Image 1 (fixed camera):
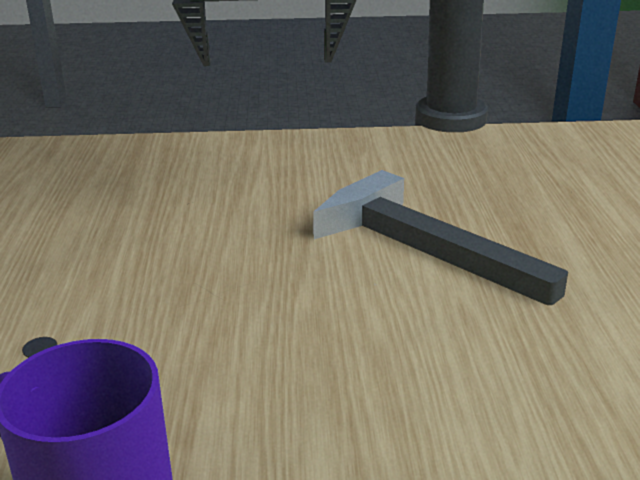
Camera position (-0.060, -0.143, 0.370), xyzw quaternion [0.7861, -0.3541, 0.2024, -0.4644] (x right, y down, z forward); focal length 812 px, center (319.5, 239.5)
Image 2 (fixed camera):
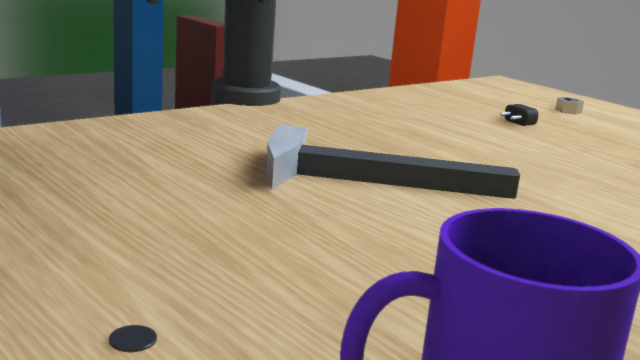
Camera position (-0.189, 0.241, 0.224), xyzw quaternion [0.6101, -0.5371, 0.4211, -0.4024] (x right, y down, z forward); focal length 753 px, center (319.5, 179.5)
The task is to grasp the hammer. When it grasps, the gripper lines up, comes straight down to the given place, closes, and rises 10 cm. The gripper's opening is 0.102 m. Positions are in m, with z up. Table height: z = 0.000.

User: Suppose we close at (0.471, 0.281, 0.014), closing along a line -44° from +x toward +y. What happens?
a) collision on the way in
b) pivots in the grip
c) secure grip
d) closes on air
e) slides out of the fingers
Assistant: e
